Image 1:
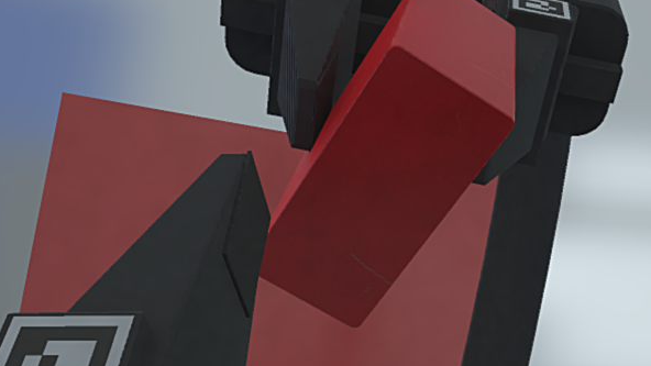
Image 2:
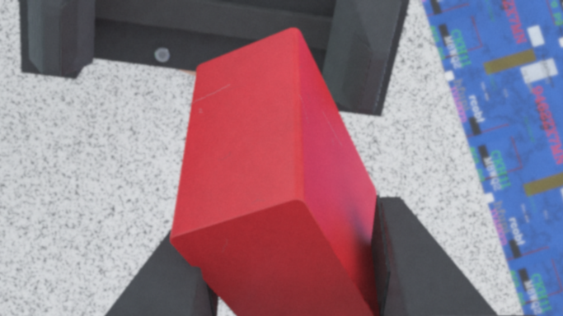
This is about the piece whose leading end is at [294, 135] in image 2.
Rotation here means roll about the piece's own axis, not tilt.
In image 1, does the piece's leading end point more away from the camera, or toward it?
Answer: Toward
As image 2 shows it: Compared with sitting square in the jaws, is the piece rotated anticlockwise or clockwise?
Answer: Anticlockwise
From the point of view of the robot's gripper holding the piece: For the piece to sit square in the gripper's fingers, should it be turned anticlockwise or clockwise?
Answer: Clockwise
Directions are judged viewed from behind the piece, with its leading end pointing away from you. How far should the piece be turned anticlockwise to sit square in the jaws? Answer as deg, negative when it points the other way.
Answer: -23
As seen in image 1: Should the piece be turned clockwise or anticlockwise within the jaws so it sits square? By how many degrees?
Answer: 23° anticlockwise
